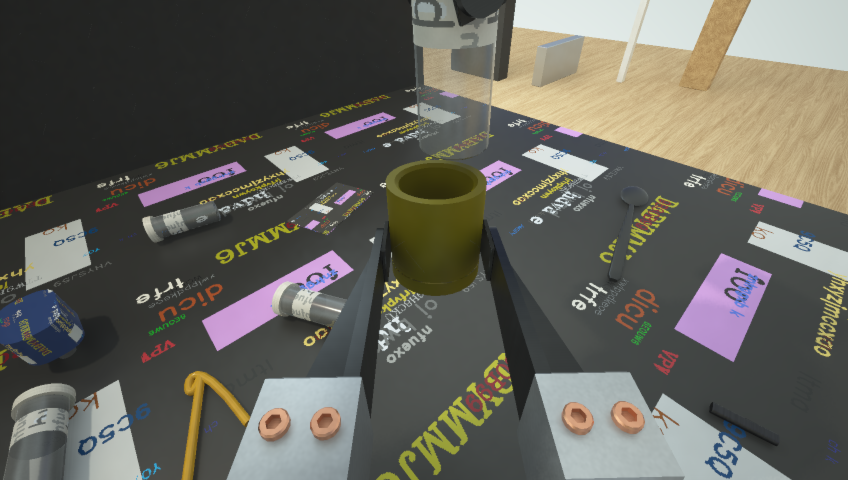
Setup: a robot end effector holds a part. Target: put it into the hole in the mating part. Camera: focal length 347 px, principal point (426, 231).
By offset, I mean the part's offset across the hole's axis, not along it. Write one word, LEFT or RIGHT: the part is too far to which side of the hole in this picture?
RIGHT
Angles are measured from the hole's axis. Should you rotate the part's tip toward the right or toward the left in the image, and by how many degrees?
Toward the left, 2°
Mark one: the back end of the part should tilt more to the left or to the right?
right
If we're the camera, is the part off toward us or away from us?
away from us
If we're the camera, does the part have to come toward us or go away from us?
toward us
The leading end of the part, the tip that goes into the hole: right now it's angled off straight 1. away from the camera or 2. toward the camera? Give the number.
1
